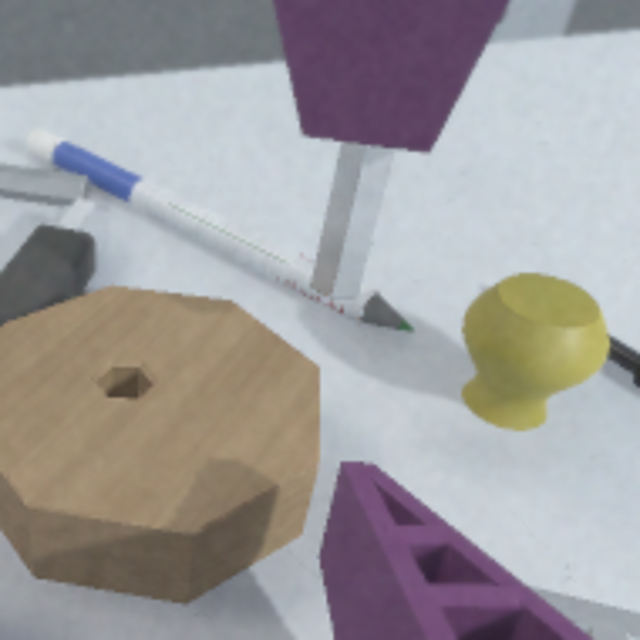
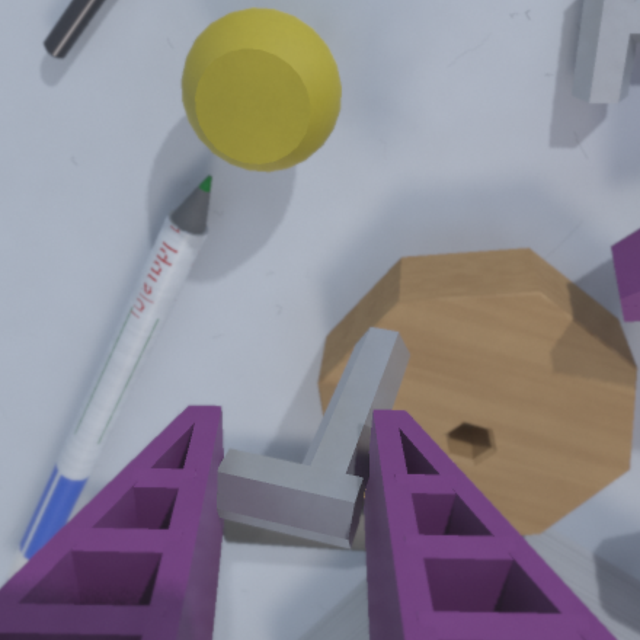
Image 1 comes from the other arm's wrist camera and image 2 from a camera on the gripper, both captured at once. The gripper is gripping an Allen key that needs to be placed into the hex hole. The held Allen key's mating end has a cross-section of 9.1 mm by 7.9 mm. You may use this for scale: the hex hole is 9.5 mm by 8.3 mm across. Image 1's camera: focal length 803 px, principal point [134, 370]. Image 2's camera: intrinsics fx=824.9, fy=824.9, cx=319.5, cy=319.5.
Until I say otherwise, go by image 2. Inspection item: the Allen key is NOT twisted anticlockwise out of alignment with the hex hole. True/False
False
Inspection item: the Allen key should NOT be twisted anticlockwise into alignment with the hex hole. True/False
True
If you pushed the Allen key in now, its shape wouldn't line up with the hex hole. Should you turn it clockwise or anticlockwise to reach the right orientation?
Turn it clockwise.
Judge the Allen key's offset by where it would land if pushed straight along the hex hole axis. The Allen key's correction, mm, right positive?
14.8 mm
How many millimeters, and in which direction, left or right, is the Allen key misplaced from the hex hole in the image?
14.8 mm, left
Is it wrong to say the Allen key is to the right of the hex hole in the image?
Yes
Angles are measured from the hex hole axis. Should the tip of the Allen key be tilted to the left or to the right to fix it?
The tip should be tilted to the left.
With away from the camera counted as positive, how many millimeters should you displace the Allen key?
32.0 mm
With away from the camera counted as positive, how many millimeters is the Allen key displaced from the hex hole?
-32.0 mm
